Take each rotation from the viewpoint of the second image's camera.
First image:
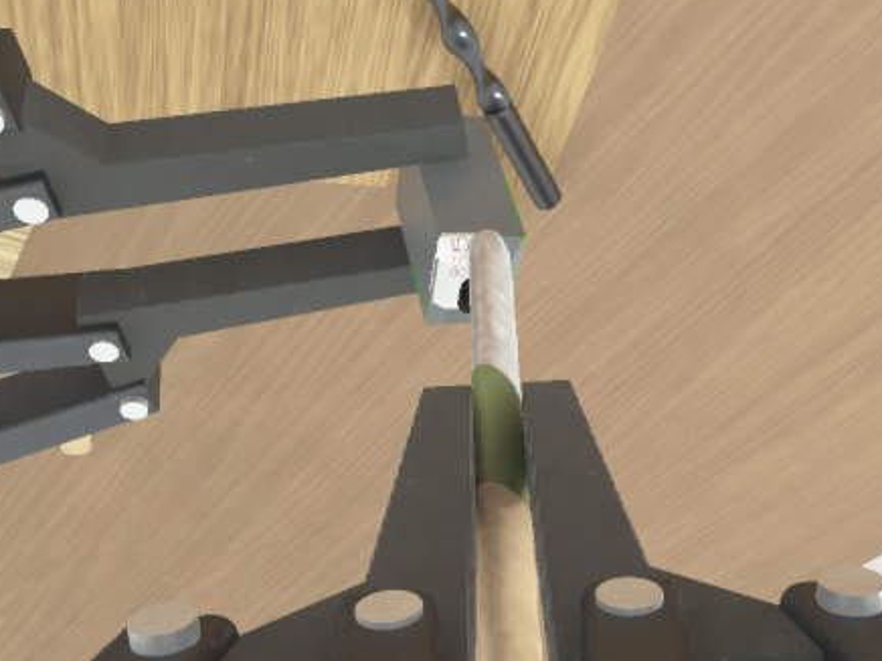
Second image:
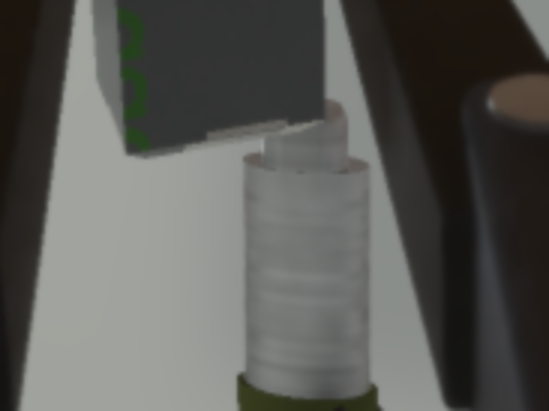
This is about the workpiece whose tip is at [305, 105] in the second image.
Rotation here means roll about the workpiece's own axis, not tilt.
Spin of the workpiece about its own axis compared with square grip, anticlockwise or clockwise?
clockwise
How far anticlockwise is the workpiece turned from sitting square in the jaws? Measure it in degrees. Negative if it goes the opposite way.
-16
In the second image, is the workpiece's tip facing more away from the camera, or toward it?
toward
